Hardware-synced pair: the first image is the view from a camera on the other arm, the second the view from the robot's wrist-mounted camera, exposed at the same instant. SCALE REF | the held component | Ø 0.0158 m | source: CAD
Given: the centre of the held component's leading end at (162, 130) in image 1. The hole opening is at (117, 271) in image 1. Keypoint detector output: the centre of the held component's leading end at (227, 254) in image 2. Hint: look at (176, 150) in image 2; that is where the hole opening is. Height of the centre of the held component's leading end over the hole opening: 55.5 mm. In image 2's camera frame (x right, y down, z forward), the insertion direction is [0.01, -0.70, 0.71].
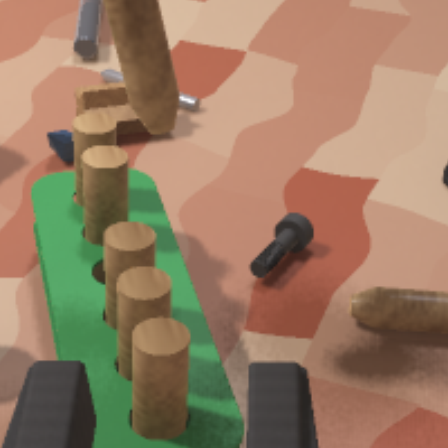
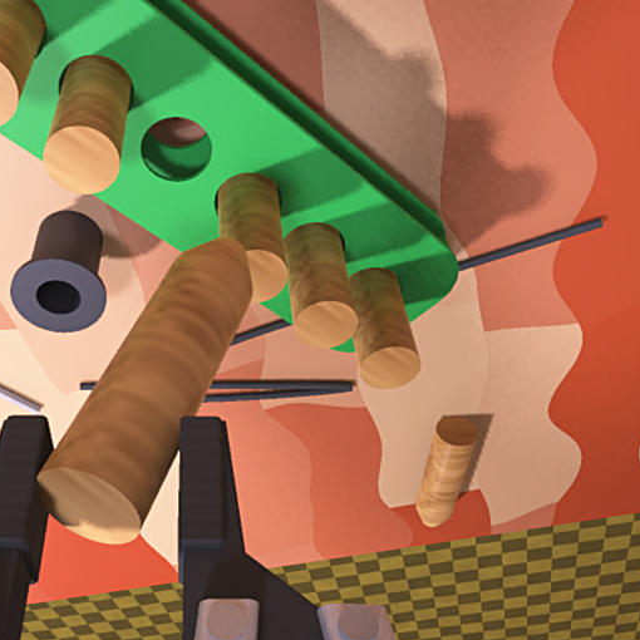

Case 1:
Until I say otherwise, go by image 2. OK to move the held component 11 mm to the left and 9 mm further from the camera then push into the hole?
Not yet. Swing the held component's rear end 19.4° to the right, pivoting on its leading end. Then make that move, and guide it straight in.
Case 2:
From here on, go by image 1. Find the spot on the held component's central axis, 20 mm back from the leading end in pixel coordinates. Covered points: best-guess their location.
(147, 67)
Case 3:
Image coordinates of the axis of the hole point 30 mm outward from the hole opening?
(116, 197)
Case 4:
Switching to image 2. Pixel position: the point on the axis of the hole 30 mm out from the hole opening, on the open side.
(173, 218)
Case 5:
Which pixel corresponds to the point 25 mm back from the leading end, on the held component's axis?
(181, 337)
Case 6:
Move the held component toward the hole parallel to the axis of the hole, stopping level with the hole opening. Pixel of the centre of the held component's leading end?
(221, 115)
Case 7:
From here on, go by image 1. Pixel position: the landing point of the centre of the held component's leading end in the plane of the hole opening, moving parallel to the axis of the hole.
(159, 271)
